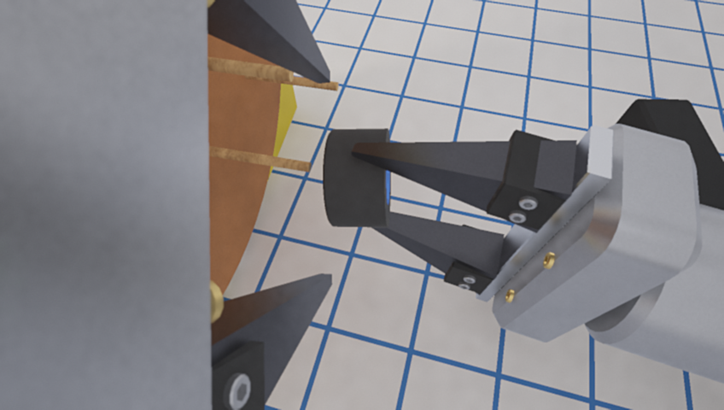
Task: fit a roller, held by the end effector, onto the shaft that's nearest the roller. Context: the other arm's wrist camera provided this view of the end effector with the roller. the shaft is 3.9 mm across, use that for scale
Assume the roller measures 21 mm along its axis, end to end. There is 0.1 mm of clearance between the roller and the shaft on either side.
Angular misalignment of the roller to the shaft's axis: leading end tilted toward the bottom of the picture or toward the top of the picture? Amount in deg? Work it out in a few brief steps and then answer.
Leading end at (332, 178)
20 mm back along its center line: (384, 178)
If it were straight, that would be at (384, 186)
The difference has a component of 8.5 px toward the top of the picture
At about 2.66 px/mm, that's 8.5 / 2.66 = 3.2 mm
Its back end leans asin(3.2 / 20) = 9° that way, so its leading end points toward the bottom of the picture
Answer: 9° down
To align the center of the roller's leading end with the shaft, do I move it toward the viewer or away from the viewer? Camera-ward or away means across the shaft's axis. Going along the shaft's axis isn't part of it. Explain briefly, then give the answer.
Leading end at (332, 178), shaft at (310, 167)
Gap along the axis ≈ 8.8 mm
Pushed straight on, it lands at (310, 174)
Its miss has a component of 1.5 px away from the viewer
Scale that way ≈ 0.67 px/mm
Offset = 1.5 / 0.67 = 2.2 mm
Answer: toward
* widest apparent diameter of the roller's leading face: 97 px
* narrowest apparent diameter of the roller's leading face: 19 px
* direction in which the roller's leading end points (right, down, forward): [-0.99, -0.01, 0.12]
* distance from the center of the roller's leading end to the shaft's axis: 3.6 mm
